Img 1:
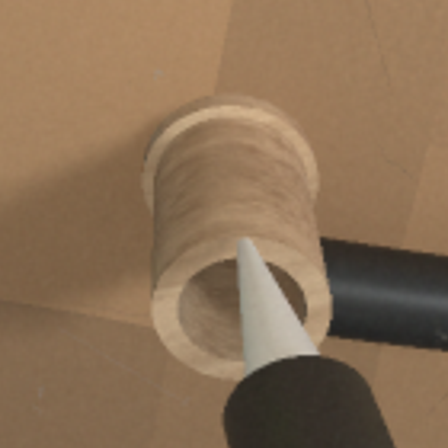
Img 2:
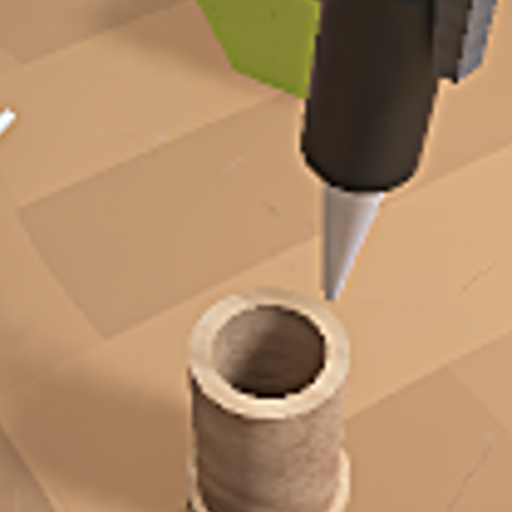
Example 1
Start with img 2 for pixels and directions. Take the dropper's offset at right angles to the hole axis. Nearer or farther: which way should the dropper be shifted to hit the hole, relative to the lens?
Nearer
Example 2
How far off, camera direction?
9.6 mm too far from the camera.
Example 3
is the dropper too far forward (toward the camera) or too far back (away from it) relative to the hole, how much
too far back, 9.6 mm
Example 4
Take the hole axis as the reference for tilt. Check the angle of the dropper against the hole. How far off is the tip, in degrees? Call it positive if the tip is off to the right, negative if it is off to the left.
-4°
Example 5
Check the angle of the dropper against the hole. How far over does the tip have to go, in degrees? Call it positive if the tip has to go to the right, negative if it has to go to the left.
+4°
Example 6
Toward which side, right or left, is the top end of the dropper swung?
right
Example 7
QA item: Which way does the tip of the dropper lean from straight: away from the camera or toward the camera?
The tip leans 4° away from the camera.
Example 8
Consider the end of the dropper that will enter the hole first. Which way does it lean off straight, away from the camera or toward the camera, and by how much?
Away from the camera, 4°
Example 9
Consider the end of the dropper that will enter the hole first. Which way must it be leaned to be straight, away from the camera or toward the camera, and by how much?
Toward the camera, 4°
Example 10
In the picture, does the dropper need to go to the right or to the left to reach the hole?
It needs to go to the left.
